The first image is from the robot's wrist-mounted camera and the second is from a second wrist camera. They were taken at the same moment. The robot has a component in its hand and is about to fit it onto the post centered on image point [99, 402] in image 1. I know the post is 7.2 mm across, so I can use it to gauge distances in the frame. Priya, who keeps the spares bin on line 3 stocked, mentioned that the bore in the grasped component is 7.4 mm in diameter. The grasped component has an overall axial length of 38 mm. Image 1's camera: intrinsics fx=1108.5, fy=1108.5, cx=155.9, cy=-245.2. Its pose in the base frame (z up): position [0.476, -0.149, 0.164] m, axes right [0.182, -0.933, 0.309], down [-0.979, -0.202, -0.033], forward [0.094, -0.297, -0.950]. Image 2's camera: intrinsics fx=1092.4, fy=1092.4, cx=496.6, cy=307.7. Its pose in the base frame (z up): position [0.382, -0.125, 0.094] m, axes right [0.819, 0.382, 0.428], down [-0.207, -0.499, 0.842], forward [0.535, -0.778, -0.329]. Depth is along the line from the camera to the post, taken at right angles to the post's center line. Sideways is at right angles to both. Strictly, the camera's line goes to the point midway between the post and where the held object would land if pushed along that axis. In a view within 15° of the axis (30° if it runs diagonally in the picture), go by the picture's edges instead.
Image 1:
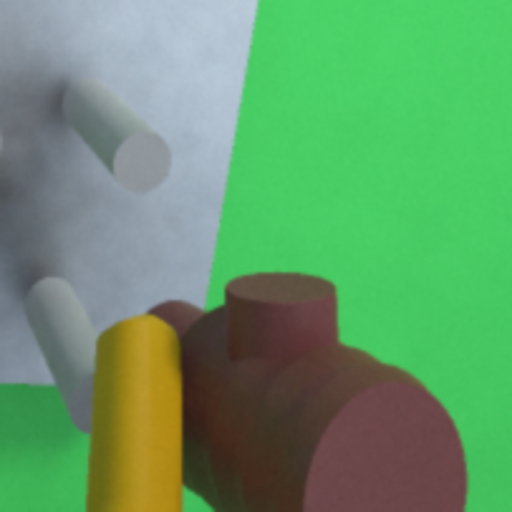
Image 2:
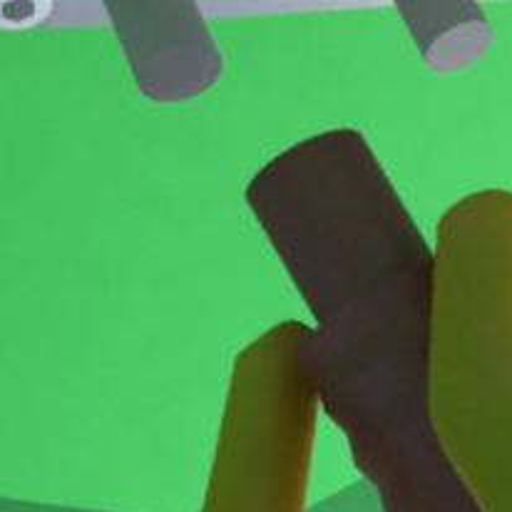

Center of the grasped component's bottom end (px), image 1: (169, 356)
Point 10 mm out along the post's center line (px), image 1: (123, 451)
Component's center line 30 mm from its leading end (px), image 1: (328, 456)
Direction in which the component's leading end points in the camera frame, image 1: [-0.46, 0.18, 0.87]
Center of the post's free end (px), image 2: (180, 73)
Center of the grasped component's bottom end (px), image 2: (303, 165)
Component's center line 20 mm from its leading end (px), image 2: (417, 359)
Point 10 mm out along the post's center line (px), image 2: (222, 170)
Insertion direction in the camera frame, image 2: [-0.43, -0.84, 0.33]
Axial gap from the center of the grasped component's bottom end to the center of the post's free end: 8 mm
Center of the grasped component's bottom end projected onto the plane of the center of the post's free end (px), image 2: (271, 96)
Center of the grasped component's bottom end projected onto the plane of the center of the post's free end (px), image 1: (148, 324)
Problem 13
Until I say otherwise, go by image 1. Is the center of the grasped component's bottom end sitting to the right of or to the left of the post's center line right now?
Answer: Right
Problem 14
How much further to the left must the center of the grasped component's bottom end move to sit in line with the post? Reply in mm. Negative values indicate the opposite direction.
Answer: 9
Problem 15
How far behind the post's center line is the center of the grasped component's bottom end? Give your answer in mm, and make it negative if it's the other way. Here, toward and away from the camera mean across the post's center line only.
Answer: -4
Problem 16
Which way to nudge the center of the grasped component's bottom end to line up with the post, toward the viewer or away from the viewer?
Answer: Away
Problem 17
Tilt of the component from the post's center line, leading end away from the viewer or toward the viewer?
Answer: Away
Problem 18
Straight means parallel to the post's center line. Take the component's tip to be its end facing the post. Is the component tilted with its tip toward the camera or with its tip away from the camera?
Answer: It's tilted 3° with its tip away from the camera.
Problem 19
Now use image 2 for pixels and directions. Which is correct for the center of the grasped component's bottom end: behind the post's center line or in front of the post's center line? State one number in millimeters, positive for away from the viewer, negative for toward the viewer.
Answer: 8
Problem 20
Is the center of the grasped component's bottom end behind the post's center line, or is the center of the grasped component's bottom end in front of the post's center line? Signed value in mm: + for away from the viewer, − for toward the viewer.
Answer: 8
